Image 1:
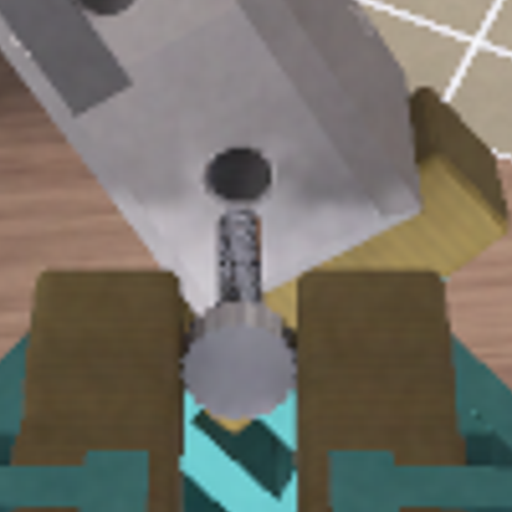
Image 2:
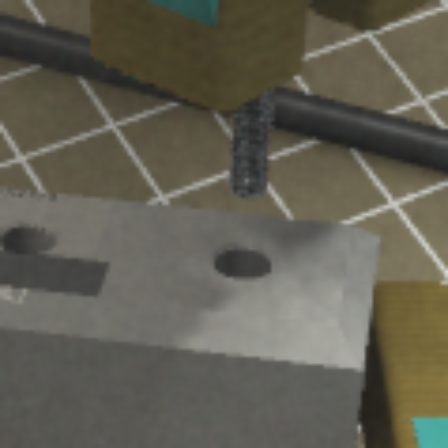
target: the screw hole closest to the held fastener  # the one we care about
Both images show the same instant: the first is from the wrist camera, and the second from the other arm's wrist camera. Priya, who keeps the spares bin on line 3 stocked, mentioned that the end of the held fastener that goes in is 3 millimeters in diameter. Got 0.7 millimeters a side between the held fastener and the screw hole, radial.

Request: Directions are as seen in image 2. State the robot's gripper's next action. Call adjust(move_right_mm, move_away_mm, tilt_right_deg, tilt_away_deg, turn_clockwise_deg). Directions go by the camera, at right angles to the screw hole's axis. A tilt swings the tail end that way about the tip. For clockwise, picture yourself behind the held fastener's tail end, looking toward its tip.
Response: adjust(0.0, 0.0, 0, 0, 0)
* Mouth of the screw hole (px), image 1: (239, 178)
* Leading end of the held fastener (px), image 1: (239, 224)
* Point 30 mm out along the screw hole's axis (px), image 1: (239, 429)
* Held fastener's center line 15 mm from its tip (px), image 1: (239, 348)
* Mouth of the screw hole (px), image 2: (243, 260)
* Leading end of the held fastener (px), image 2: (247, 189)
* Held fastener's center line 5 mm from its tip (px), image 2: (251, 129)
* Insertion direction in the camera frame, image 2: [-0.01, 0.80, 0.60]
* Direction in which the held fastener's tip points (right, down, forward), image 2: [-0.01, 0.80, 0.60]
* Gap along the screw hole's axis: 6.3 mm
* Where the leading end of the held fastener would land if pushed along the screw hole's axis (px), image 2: (243, 260)
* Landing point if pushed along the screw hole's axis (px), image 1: (239, 178)
